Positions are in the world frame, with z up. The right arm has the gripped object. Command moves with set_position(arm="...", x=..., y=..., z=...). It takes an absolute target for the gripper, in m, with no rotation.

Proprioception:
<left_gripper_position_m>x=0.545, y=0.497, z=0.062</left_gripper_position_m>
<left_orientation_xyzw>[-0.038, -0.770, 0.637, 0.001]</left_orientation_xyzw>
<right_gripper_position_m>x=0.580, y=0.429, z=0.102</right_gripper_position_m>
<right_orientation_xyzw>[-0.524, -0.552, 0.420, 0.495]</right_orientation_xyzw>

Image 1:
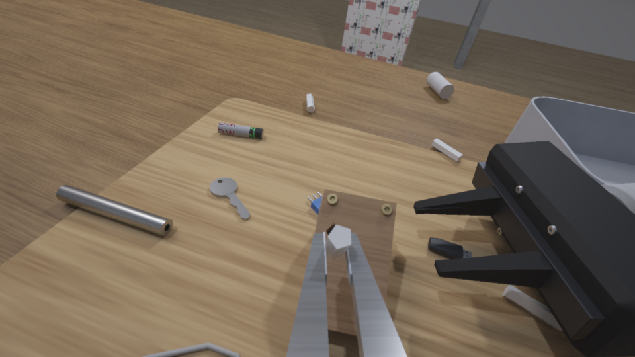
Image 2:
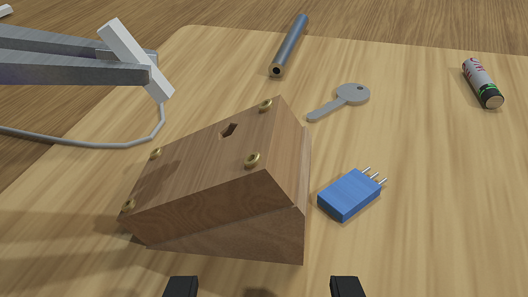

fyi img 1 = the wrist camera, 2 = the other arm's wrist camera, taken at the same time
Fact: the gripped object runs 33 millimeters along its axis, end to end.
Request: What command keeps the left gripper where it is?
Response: set_position(arm="left", x=0.545, y=0.497, z=0.062)
